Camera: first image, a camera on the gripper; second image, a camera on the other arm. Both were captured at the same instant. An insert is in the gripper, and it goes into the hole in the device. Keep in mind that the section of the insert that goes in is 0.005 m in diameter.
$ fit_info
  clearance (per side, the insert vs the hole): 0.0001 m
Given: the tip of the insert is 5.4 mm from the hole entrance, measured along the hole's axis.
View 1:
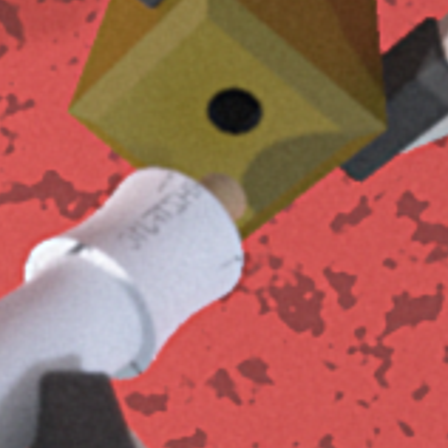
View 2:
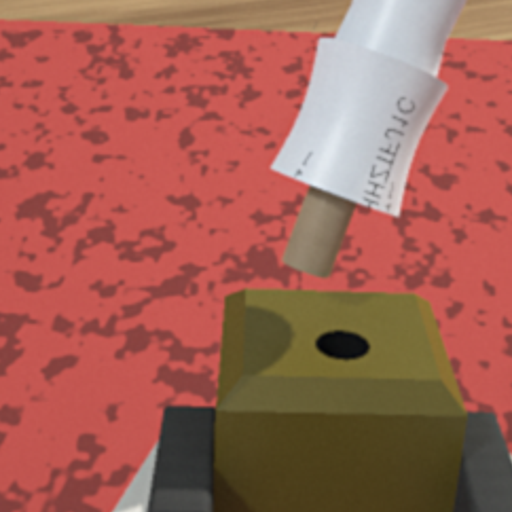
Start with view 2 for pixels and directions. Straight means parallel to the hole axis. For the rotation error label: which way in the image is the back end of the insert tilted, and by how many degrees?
Right, 17°
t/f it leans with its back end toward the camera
false
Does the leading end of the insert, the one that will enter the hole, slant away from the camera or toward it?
toward
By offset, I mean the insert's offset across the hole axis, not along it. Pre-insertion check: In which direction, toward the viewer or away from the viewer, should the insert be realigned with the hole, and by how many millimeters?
Toward the viewer, 5 mm
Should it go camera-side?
Yes.
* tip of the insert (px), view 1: x=223, y=195
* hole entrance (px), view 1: x=234, y=111
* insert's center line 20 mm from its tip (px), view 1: x=98, y=300
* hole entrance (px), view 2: x=342, y=344
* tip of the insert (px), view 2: x=304, y=269
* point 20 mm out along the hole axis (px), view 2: x=359, y=148
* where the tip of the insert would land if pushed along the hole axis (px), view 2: x=301, y=317
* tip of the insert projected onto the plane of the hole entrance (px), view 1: x=226, y=166
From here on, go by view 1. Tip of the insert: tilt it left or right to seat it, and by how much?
Left by 26°
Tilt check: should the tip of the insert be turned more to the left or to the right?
left
